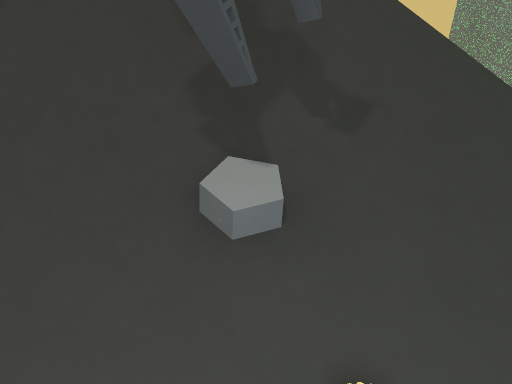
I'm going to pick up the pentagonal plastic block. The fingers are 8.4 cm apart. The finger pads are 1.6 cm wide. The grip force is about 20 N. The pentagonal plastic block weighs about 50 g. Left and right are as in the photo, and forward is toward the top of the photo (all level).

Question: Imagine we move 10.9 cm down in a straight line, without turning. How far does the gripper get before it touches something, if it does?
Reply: About 9.1 cm
